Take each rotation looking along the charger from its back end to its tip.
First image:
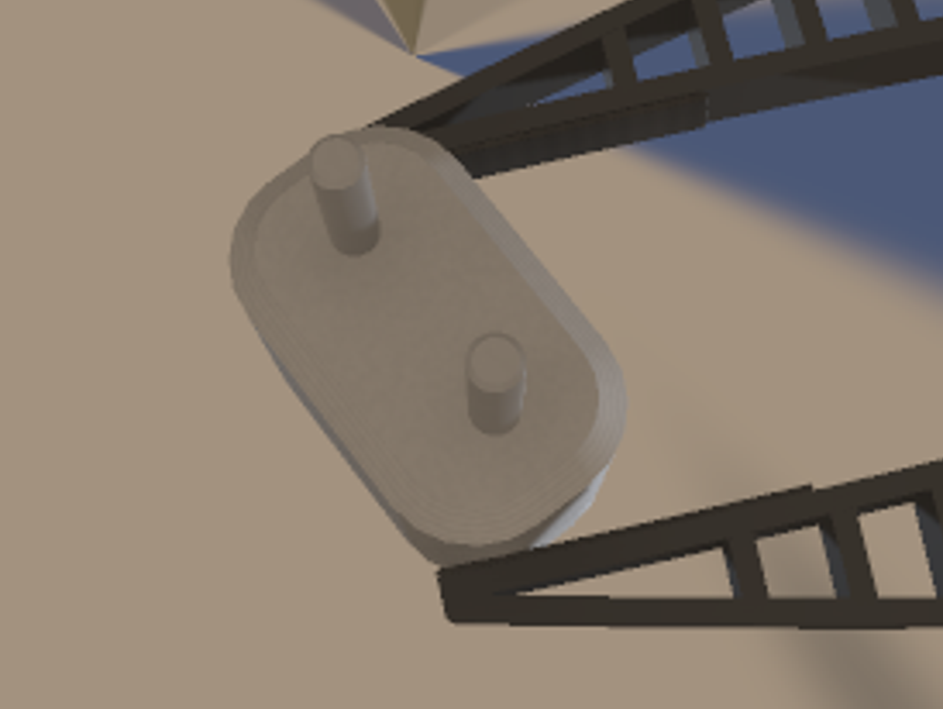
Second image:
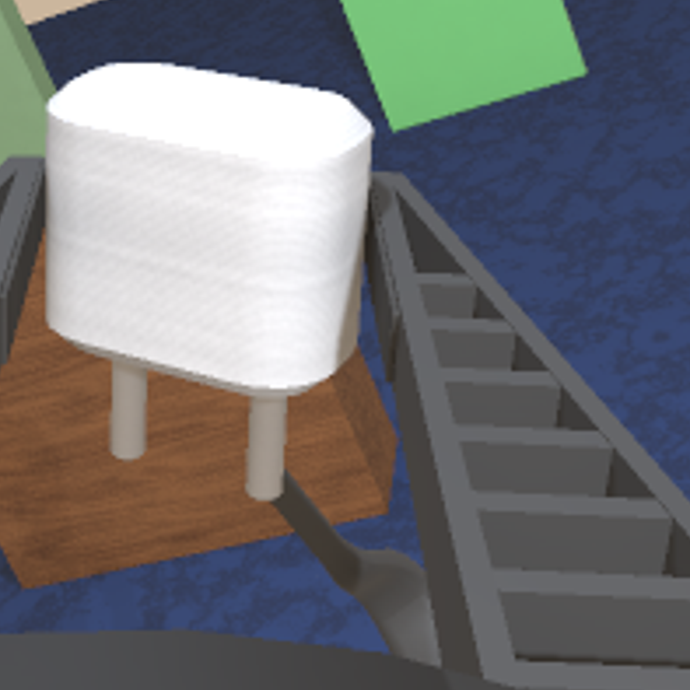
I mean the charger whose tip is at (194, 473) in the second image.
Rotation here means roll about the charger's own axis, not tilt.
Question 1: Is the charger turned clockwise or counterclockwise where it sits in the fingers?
clockwise
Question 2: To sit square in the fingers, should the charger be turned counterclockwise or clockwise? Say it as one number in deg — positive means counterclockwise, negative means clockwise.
25
